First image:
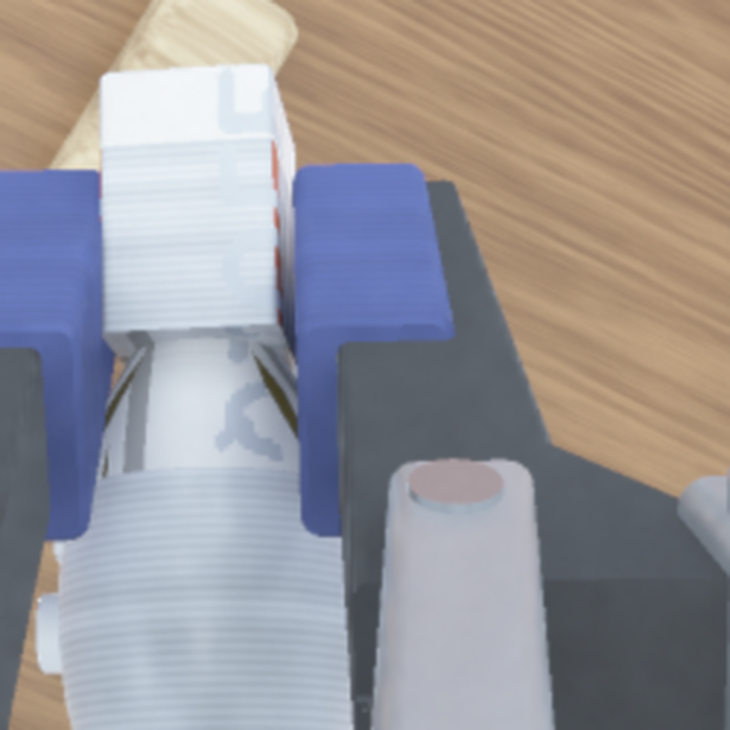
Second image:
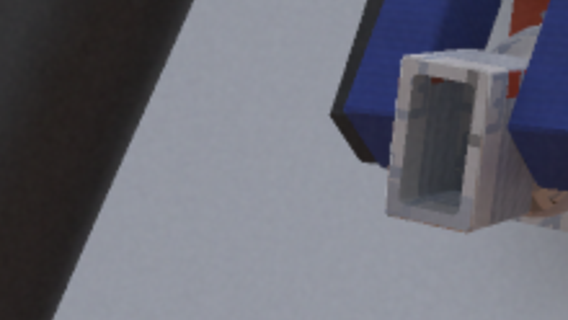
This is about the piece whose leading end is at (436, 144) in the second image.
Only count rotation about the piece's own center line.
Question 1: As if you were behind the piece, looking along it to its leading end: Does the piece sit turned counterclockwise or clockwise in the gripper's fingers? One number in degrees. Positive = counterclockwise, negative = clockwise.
4.7
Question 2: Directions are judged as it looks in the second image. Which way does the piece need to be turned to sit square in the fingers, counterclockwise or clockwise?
counterclockwise
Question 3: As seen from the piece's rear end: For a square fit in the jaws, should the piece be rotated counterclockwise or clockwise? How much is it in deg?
4.7° clockwise
